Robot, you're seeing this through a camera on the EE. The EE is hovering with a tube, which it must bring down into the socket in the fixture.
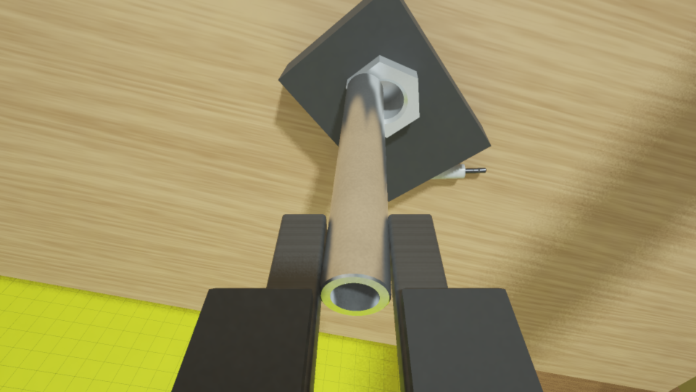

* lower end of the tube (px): (364, 91)
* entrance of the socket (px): (383, 102)
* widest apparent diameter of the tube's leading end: 37 px
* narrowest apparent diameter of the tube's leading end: 34 px
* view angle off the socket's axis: 24°
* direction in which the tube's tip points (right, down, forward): [0.04, -0.65, 0.76]
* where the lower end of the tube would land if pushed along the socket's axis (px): (365, 89)
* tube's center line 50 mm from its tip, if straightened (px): (359, 144)

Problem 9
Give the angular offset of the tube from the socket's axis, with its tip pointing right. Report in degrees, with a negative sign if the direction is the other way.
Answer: -1

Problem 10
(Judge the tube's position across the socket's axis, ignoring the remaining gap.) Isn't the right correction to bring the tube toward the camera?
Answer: No

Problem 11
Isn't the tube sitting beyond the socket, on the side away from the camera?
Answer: No

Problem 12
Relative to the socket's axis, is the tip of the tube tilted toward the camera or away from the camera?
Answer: toward
